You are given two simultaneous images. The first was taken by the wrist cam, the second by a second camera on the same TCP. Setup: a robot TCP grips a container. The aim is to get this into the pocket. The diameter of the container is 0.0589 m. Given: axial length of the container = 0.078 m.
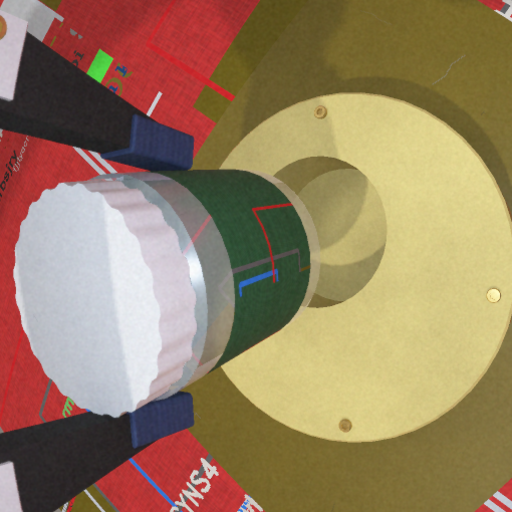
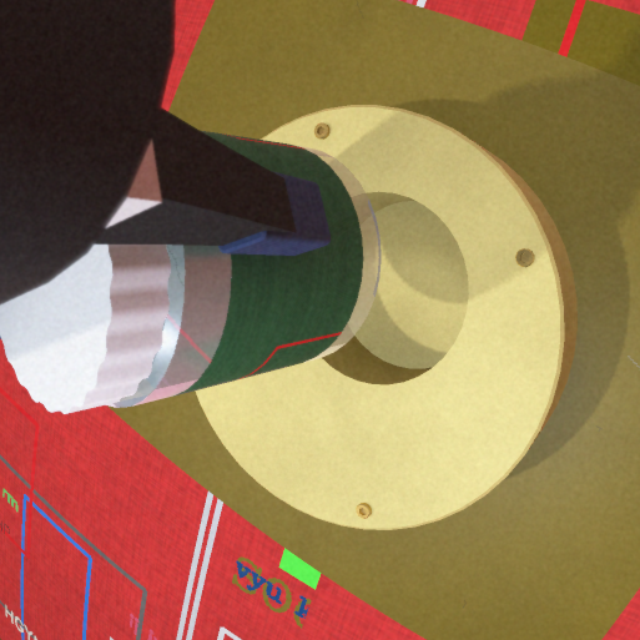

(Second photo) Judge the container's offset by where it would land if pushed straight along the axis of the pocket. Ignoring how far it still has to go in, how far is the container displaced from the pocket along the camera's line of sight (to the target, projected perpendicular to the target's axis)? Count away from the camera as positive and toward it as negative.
+11.0 mm

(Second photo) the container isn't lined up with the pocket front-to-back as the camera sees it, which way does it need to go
forward, toward the camera

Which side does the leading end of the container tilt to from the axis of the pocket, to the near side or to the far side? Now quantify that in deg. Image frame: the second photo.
Near side, 9°

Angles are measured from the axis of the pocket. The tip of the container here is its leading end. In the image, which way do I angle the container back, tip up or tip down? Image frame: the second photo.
Tip down

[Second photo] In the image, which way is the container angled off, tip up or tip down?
Tip up

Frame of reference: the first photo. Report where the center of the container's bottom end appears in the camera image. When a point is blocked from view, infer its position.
[247, 252]

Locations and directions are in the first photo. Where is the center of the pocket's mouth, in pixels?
[313, 231]

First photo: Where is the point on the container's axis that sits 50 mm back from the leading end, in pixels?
[152, 280]

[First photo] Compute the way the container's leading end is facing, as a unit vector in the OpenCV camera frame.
[0.30, -0.20, 0.93]

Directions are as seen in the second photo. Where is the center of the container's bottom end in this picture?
[296, 253]

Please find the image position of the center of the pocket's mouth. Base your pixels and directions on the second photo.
[375, 288]

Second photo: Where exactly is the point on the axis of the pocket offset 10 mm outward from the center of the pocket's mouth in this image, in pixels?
[360, 290]

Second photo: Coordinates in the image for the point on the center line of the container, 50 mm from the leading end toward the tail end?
[149, 261]

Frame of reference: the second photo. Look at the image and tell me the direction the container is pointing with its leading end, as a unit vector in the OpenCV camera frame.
[0.48, -0.05, 0.88]

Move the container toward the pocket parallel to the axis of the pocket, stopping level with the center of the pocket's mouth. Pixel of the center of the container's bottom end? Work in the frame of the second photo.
[342, 254]

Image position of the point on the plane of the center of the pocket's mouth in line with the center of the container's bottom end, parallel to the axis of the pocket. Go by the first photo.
[284, 253]
